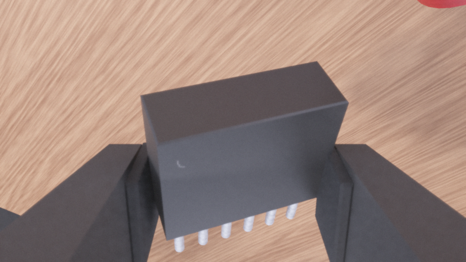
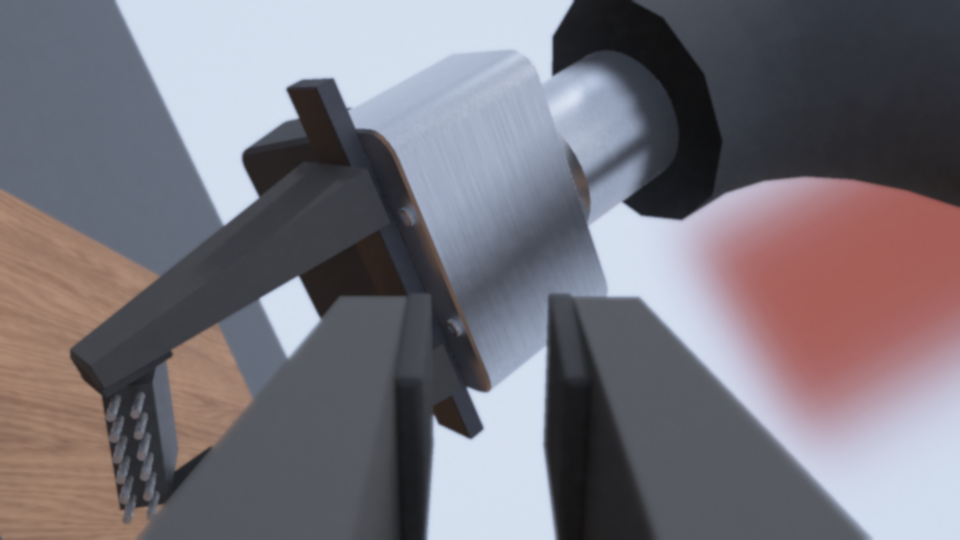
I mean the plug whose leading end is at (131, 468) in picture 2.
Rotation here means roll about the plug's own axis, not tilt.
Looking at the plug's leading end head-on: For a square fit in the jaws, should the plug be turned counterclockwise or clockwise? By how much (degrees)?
19.8 degrees counterclockwise
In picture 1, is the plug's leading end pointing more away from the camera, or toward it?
away
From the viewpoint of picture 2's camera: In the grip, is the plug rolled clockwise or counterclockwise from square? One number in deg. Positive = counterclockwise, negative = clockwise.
-19.8
